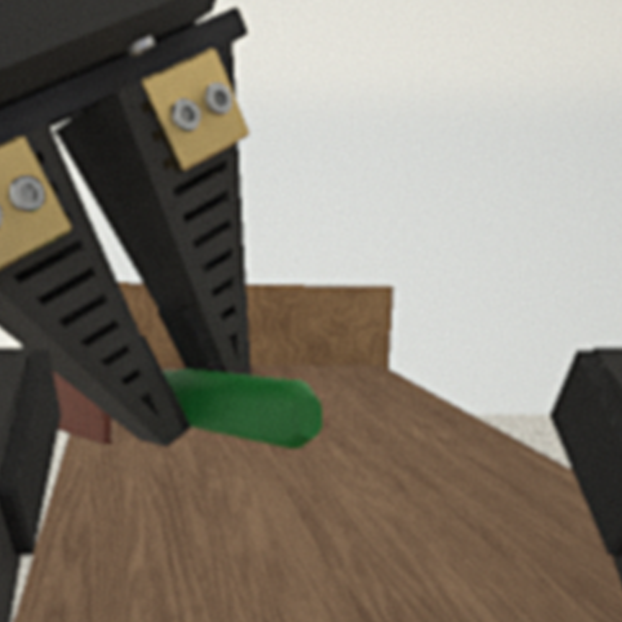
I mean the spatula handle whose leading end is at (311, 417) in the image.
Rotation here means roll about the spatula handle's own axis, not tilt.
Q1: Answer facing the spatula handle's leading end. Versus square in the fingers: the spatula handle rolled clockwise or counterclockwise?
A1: clockwise

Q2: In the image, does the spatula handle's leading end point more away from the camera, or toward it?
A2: toward

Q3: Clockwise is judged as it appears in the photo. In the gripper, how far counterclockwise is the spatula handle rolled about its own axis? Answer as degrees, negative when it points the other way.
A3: -26.6
